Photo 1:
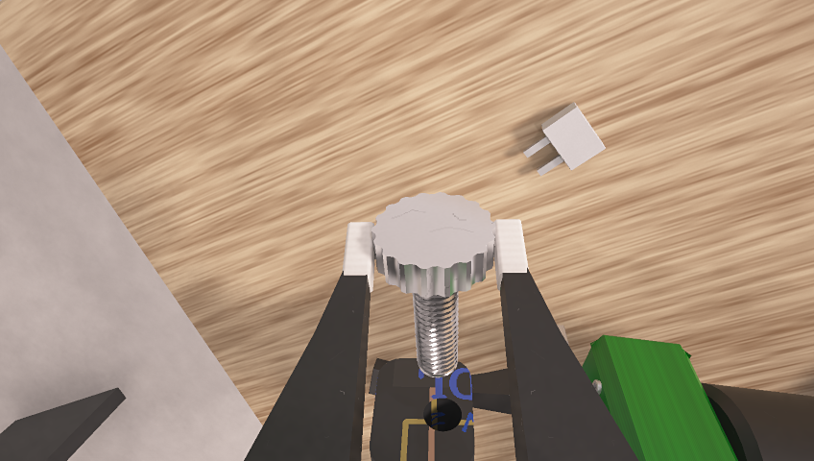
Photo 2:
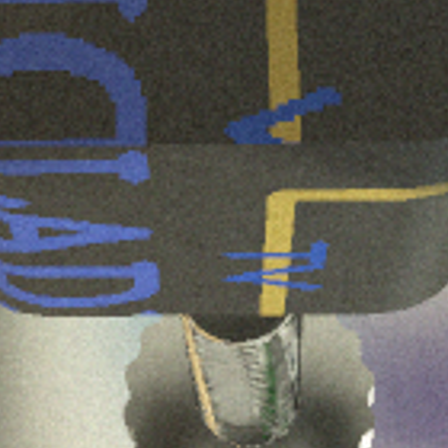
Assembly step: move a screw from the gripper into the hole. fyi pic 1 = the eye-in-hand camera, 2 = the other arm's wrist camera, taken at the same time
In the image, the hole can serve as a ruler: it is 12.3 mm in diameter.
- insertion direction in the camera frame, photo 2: [-0.04, -0.49, -0.87]
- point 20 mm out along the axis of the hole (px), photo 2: (231,276)
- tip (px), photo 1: (437,361)
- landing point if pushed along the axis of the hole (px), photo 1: (438,416)
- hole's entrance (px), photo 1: (442,414)
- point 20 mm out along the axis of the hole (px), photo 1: (442,373)
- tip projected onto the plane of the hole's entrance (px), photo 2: (241,180)
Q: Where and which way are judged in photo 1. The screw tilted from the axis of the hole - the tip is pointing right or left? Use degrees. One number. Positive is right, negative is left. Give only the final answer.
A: 1
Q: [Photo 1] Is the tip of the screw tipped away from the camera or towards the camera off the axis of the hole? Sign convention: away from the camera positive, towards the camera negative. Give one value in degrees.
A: 2
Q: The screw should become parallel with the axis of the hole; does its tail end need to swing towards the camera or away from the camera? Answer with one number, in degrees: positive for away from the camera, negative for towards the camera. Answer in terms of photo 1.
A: 2
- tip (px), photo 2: (238,284)
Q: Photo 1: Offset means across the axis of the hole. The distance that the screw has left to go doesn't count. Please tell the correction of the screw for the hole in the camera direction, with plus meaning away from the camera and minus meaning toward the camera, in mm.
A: +0.7 mm
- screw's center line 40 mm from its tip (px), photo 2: (248,394)
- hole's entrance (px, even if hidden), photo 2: (232,195)
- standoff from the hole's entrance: 26.3 mm
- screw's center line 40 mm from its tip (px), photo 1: (434,258)
